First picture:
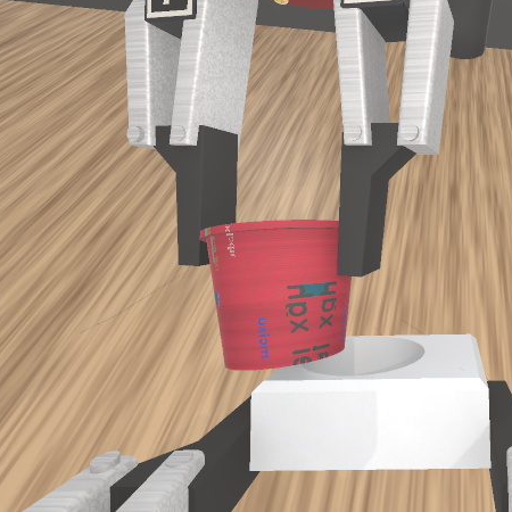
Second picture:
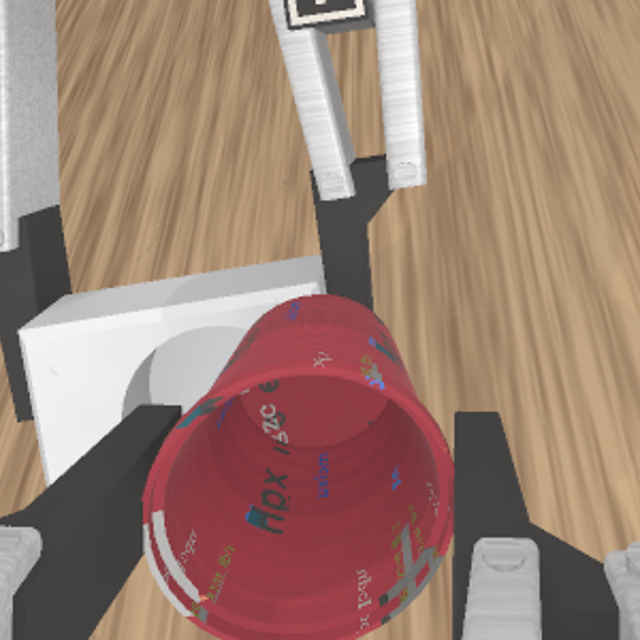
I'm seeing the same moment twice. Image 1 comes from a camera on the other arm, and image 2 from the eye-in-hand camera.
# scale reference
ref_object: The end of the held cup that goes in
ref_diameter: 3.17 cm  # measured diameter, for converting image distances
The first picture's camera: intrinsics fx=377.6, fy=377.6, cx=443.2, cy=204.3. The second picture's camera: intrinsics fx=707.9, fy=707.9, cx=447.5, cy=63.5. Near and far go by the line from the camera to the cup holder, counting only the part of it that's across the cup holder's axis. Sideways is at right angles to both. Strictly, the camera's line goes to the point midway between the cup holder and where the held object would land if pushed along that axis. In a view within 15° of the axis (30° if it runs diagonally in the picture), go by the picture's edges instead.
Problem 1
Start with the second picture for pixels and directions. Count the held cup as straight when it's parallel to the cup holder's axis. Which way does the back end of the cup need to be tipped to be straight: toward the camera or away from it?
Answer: The back end needs to be tipped toward the camera.

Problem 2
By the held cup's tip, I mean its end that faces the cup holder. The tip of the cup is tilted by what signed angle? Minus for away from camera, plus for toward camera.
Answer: +2.5°

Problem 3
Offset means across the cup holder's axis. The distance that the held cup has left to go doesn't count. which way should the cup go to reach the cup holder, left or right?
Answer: left

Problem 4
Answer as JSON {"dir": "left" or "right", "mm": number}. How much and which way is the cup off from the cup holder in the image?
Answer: {"dir": "right", "mm": 14.6}

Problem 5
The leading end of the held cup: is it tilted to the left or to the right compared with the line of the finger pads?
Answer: left

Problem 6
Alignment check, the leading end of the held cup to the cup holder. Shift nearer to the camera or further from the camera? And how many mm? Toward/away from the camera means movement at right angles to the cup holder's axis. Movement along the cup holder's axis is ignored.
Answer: further, 16.1 mm

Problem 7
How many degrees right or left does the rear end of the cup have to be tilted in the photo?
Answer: 5.7° left.

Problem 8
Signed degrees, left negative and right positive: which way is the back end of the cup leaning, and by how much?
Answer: +5.7°
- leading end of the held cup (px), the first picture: (288, 355)
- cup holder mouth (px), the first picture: (364, 353)
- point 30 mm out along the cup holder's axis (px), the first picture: (364, 254)
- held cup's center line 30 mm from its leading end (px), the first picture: (286, 251)
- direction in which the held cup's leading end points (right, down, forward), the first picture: [0.08, 0.98, -0.16]
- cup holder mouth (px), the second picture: (218, 418)
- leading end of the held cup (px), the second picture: (317, 372)
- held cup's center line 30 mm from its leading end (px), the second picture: (306, 482)
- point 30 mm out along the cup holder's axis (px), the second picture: (164, 526)
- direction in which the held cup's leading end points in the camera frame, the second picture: [-0.13, -0.12, 0.98]
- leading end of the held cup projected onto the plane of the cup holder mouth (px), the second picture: (318, 367)
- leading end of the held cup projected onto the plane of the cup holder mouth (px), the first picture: (288, 361)
